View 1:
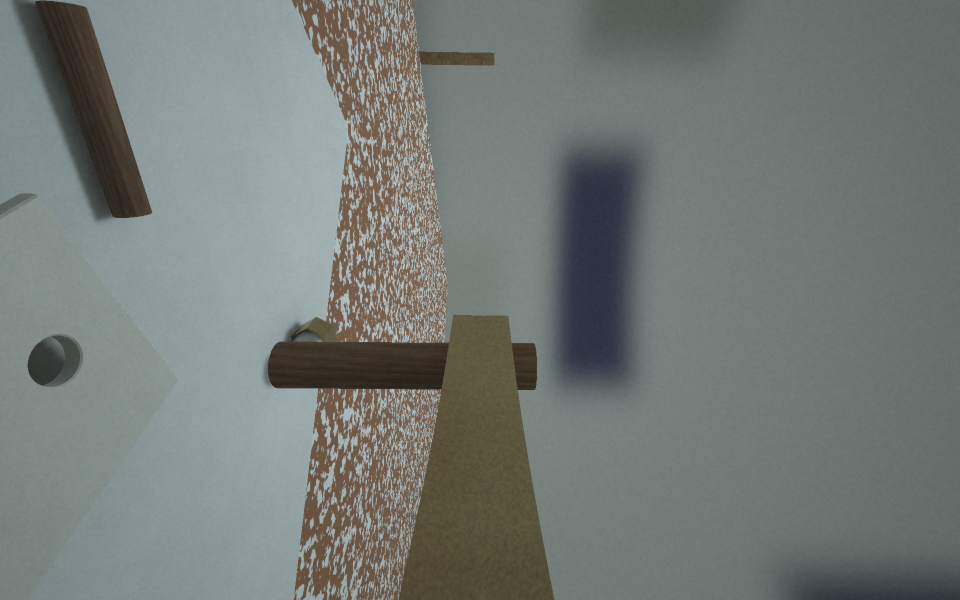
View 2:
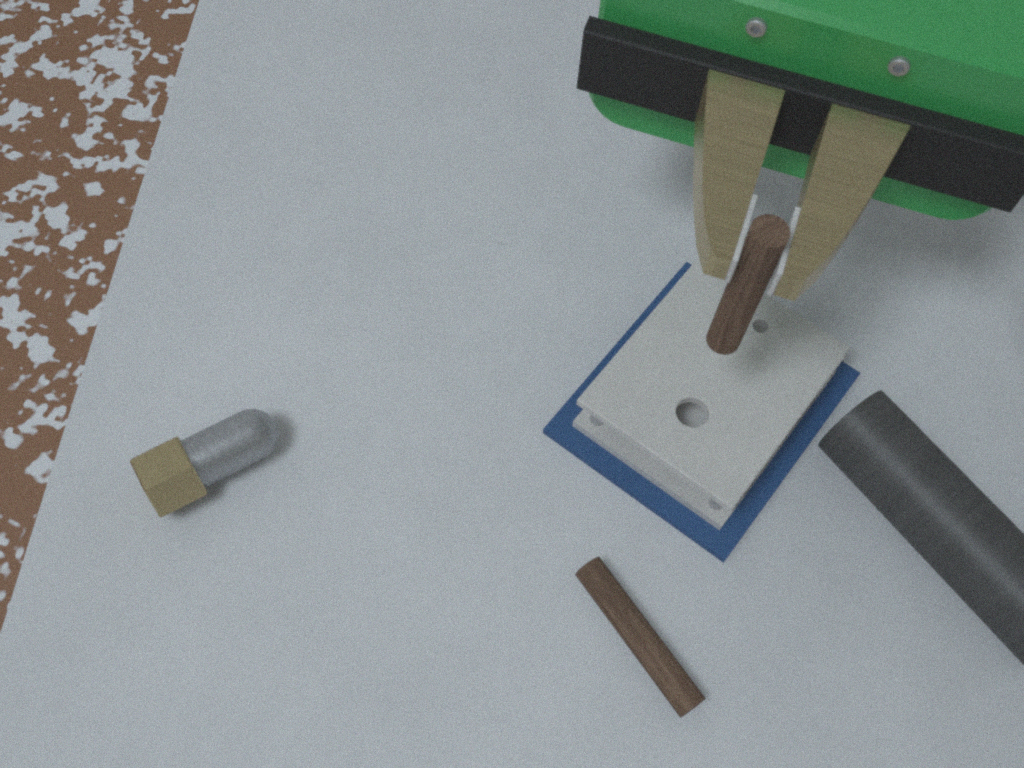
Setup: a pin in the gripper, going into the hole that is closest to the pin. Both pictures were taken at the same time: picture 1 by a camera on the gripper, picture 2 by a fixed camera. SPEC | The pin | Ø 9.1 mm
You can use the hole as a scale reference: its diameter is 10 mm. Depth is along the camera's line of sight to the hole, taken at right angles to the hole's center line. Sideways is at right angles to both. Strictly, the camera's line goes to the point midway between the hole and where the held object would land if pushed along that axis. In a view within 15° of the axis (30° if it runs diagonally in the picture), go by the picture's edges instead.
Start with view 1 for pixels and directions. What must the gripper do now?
It's lined up and straight, so push it straight in.
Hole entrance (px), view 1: [57, 361]
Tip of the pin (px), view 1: [279, 364]
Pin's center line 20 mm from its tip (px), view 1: [381, 365]
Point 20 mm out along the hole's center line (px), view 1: [159, 362]
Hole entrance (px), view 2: [692, 411]
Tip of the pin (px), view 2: [722, 339]
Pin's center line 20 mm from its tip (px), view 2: [740, 300]
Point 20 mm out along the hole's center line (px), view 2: [705, 381]
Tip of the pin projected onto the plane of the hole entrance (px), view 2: [692, 411]
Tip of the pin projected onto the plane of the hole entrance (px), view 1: [56, 361]
